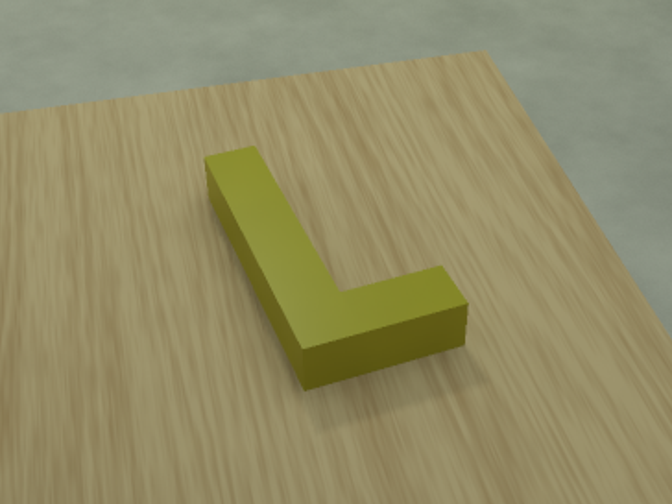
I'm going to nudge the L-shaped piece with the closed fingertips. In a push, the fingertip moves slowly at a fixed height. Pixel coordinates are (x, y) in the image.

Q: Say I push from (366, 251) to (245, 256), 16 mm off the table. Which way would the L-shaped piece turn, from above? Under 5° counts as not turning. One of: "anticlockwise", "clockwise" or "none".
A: anticlockwise
